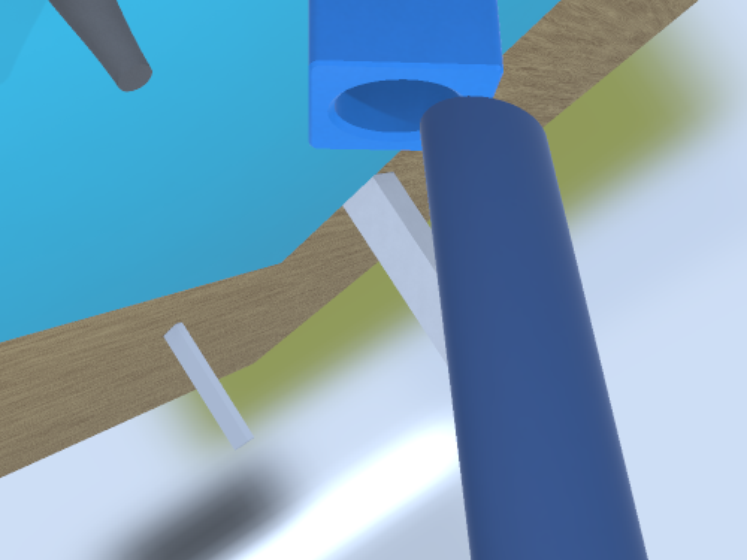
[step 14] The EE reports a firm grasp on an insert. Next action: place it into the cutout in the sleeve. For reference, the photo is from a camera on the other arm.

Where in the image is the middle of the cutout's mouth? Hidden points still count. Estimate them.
(398, 112)
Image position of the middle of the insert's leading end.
(483, 131)
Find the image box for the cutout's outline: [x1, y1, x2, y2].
[335, 84, 462, 138]
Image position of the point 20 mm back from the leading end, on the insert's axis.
(513, 296)
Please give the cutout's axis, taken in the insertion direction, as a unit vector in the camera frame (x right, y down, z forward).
[-0.01, -0.96, 0.27]
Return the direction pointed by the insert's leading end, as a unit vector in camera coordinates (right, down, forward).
[-0.04, -0.88, 0.47]
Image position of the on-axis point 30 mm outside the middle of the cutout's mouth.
(407, 338)
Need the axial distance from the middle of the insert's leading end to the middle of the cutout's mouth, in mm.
12.2
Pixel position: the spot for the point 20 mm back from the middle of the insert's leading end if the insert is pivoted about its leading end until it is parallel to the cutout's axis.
(498, 317)
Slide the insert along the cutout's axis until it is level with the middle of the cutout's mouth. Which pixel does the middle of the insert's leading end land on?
(475, 32)
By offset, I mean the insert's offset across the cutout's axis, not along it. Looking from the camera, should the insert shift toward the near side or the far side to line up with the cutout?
Far side
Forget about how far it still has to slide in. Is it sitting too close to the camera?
Yes
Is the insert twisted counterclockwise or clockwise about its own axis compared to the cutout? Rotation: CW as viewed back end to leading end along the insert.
clockwise
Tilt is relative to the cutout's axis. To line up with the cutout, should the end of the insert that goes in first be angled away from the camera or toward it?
toward
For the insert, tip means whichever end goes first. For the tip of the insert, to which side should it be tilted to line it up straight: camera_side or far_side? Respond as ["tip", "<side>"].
["tip", "camera_side"]
